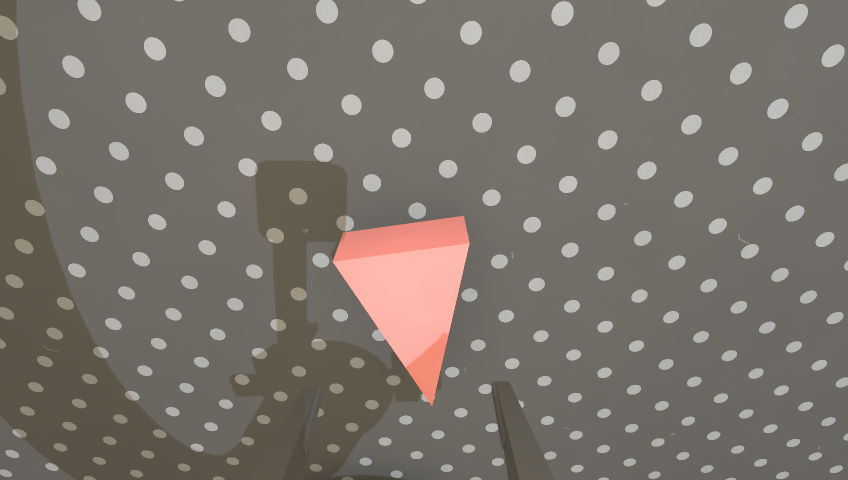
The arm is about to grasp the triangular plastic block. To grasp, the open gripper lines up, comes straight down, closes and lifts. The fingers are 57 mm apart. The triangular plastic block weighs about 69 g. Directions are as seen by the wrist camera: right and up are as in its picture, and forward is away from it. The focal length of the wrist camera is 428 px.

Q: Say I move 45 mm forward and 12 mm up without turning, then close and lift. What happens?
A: The fingers miss it, and close on air.
